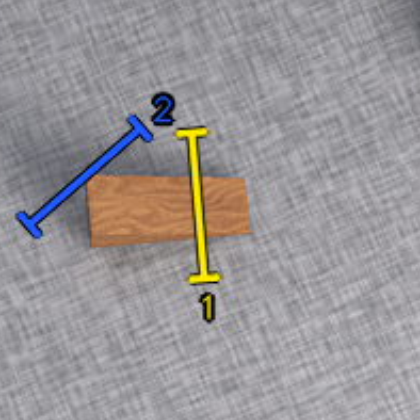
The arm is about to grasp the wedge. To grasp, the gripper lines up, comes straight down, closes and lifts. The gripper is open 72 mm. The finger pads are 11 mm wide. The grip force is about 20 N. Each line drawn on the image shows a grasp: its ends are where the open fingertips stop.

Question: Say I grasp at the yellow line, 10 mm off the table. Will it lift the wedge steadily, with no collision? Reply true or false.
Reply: true
